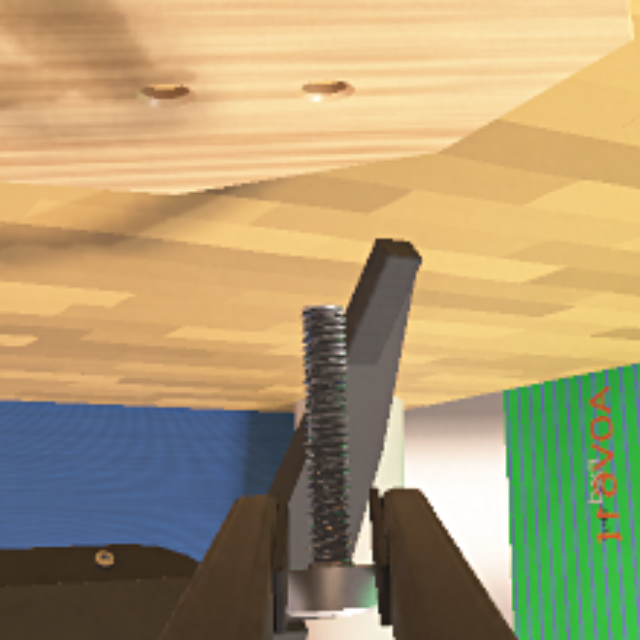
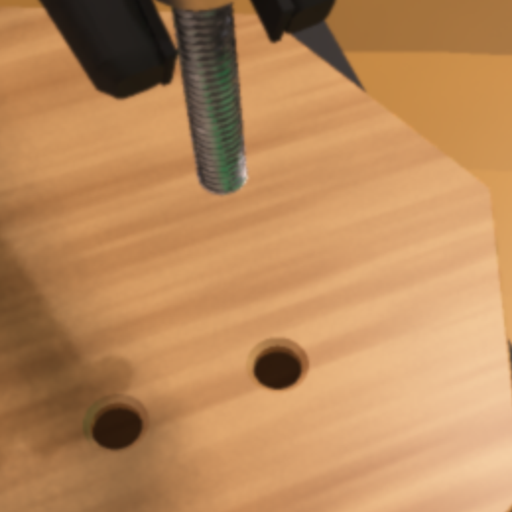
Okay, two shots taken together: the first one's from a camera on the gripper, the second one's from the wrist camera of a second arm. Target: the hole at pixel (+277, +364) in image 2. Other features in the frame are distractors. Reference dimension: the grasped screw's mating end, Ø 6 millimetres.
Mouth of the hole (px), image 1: (325, 91)
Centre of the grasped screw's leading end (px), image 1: (322, 307)
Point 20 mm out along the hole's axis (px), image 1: (335, 219)
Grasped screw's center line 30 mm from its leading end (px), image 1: (330, 543)
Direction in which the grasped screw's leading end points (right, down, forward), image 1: [-0.05, -0.95, 0.30]
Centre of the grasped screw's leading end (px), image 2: (222, 176)
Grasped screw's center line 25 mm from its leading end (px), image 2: (204, 24)
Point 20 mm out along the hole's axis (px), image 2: (278, 290)
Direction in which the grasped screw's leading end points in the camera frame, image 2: [-0.05, 0.49, 0.87]
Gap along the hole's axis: 34 mm
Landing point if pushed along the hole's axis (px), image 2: (230, 322)
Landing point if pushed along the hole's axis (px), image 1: (305, 68)
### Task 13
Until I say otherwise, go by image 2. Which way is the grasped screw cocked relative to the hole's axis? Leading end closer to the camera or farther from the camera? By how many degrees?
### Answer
Farther, 1°
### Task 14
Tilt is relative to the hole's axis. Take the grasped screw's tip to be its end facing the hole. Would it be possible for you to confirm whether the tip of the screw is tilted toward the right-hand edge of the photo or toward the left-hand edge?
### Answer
It is tilted toward the right-hand edge.
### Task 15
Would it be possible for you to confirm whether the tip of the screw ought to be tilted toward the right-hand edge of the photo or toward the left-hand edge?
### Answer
It ought to be tilted toward the left-hand edge.
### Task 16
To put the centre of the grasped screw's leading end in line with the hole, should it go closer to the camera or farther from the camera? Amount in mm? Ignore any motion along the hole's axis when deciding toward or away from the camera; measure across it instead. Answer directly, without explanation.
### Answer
Closer, 7 mm
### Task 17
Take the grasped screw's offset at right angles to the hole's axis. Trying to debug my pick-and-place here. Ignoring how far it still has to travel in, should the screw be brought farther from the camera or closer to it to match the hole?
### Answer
Closer
